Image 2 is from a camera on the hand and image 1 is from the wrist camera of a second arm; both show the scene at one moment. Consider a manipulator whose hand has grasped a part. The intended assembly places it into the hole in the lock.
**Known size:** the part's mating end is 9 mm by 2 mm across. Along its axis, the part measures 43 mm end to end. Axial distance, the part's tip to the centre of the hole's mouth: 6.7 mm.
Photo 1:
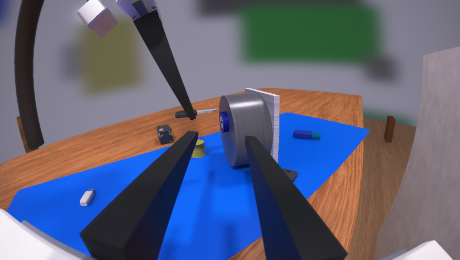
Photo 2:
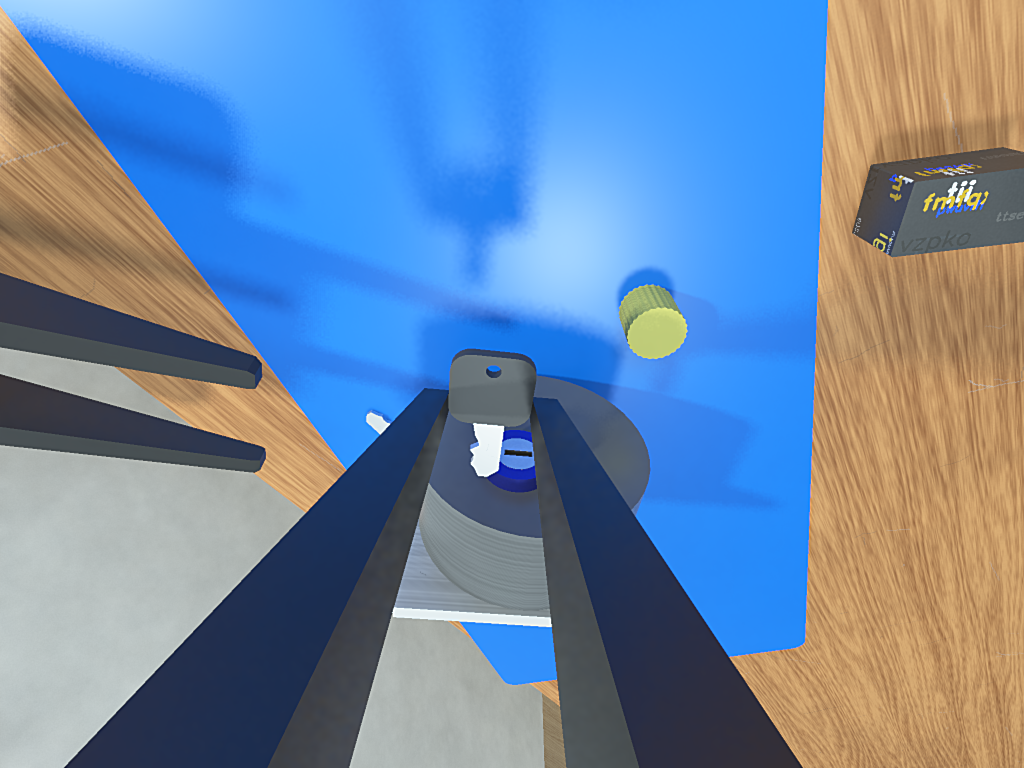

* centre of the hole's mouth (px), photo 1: [221, 122]
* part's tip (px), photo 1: [216, 110]
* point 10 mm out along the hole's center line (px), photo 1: [213, 123]
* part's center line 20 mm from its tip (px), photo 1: [197, 112]
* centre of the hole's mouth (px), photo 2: [518, 453]
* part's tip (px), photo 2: [482, 473]
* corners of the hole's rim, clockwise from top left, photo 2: [504, 449], [532, 451], [532, 457], [504, 454]
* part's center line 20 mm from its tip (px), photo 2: [488, 423]
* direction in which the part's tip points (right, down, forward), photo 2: [-0.11, 0.81, 0.58]
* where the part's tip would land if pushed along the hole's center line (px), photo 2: [481, 488]
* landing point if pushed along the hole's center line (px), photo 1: [222, 109]

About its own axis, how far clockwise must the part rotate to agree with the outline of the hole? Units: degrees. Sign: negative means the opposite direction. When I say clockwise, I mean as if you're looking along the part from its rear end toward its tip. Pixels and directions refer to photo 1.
0.0

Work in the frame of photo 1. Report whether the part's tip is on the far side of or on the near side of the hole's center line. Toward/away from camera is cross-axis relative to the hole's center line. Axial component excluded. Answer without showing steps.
near side

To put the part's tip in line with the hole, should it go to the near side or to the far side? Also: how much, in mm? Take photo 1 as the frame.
15 mm to the far side

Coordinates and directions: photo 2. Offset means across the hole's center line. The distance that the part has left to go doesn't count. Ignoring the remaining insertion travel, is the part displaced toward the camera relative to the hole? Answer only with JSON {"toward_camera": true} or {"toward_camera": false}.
{"toward_camera": true}

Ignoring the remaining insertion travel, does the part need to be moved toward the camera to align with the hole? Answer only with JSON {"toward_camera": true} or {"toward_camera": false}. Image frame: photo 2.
{"toward_camera": false}

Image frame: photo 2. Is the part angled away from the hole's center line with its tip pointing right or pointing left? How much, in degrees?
1.1 deg left

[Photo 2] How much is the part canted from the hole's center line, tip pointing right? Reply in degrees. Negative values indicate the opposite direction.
-1.1
